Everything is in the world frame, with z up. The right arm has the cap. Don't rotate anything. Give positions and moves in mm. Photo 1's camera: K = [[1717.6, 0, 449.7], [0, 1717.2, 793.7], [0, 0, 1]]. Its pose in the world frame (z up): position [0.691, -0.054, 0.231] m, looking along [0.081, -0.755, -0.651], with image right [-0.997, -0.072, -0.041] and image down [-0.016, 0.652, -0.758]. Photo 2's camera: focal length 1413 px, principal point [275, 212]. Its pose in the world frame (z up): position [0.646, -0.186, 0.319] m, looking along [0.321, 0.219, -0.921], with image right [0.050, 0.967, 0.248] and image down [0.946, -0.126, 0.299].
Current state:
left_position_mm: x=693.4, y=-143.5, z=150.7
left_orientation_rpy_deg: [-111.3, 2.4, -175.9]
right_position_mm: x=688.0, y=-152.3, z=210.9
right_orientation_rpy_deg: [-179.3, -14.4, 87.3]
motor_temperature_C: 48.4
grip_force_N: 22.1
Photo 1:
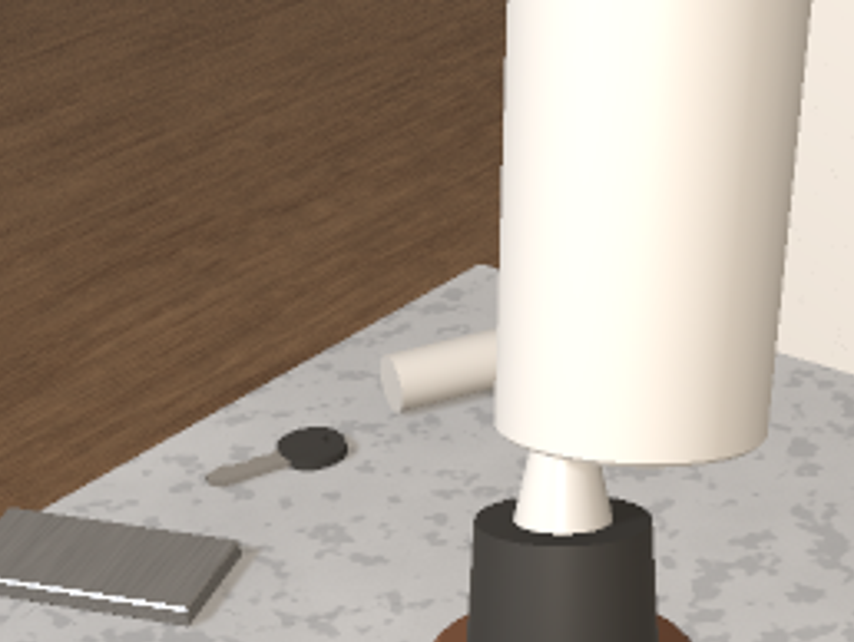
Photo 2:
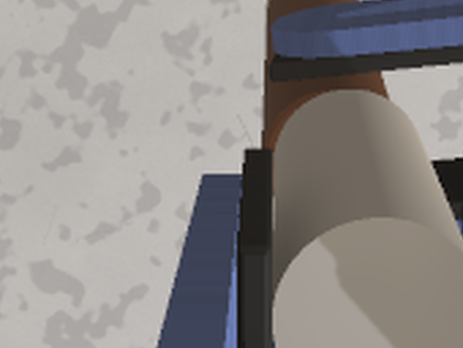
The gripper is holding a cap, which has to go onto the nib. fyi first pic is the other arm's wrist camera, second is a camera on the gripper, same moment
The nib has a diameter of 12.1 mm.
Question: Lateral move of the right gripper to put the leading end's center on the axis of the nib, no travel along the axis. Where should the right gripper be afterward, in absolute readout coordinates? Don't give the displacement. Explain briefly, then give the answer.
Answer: Now at x=688.0, y=-152.3, z=210.9
Move by x=3.9, y=-1.3, z=-0.3
x: 688.0 + 3.9 = 691.9
y: -152.3 - 1.3 = -153.6
z: 210.9 - 0.3 = 210.6
Final answer: x=691.9, y=-153.6, z=210.6
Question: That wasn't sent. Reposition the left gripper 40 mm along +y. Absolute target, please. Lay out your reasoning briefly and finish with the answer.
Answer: Now at x=693.4, y=-143.5, z=150.7
Move by x=0.0, y=40.0, z=0.0
x: 693.4 + 0.0 = 693.4
y: -143.5 + 40.0 = -103.5
z: 150.7 + 0.0 = 150.7
Final answer: x=693.4, y=-103.5, z=150.7
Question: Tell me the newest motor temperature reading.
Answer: 48.4 C
